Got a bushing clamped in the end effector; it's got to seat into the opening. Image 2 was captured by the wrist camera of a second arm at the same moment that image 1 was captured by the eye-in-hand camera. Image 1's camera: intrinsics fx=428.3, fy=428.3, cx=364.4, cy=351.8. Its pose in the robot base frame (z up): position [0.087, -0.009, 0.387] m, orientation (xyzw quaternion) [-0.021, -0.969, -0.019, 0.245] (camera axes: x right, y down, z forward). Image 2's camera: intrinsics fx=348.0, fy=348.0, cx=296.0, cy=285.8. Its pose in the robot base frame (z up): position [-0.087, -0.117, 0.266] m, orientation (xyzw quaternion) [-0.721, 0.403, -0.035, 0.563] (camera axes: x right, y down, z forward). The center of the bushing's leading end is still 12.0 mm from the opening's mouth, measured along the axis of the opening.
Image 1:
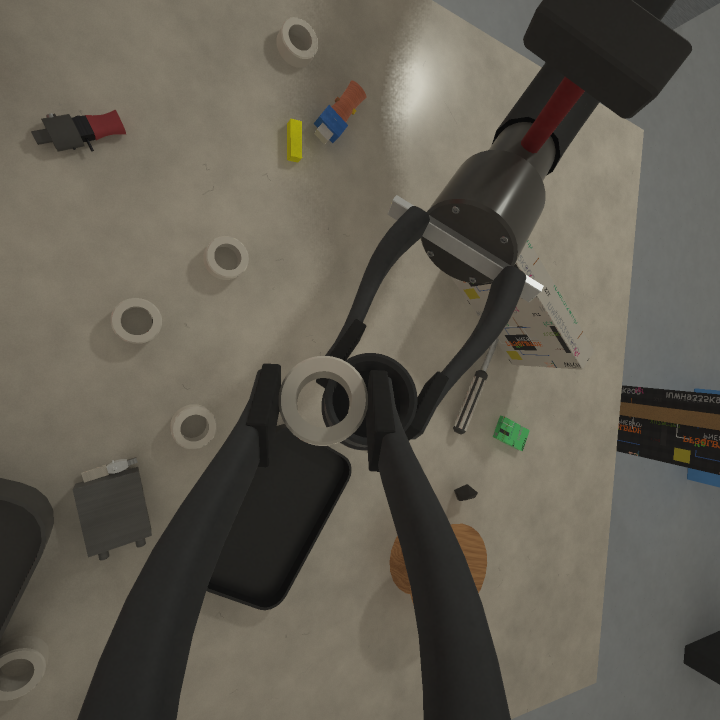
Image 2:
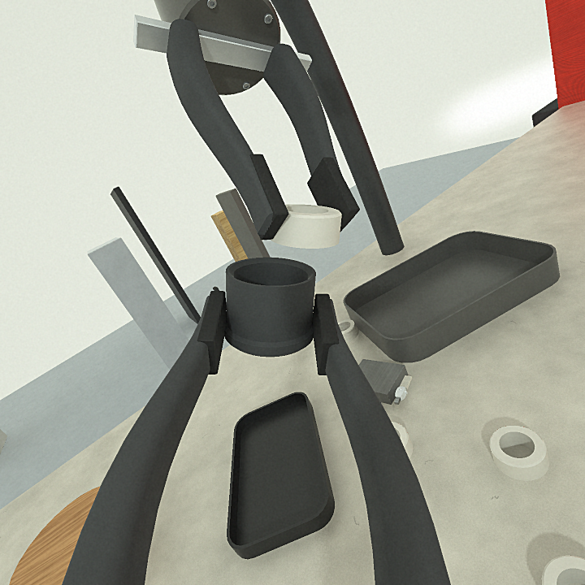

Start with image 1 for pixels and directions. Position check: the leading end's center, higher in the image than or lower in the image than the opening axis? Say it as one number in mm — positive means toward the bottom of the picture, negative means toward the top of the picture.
+4.3

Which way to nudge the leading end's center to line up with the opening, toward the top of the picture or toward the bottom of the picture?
up

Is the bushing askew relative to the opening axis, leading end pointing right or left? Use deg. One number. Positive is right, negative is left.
0

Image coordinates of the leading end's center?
(323, 403)

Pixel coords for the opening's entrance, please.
(371, 398)

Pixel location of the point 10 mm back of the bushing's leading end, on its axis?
(323, 400)

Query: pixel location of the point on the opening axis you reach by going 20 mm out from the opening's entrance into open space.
(377, 391)

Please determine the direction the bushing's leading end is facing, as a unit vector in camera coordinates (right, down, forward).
[-0.10, 0.24, 0.97]

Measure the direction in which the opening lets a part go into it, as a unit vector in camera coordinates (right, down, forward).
[-0.10, 0.24, 0.97]

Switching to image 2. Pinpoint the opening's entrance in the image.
(271, 270)

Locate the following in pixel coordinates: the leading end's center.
(304, 239)

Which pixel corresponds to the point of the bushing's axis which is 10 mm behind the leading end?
(305, 219)

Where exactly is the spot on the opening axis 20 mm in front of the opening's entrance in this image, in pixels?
(272, 228)

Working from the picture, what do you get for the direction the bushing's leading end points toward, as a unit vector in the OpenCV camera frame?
[-0.05, 0.93, 0.37]

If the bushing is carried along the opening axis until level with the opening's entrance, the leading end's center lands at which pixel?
(303, 261)

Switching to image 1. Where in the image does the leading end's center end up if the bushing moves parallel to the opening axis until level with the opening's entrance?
(323, 406)
